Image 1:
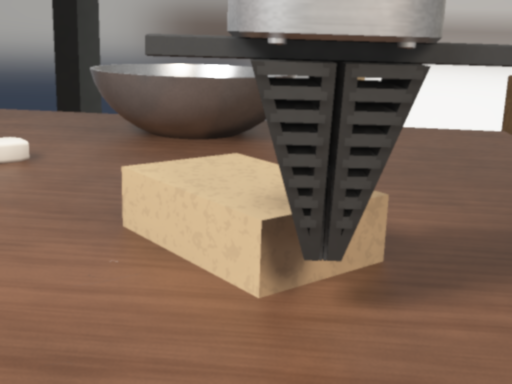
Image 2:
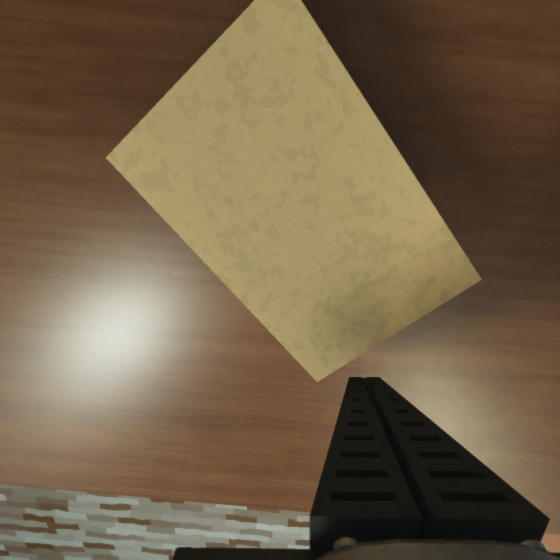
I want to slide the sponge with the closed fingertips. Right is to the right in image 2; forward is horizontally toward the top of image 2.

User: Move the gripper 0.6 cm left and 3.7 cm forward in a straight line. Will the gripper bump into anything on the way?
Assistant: Yes.
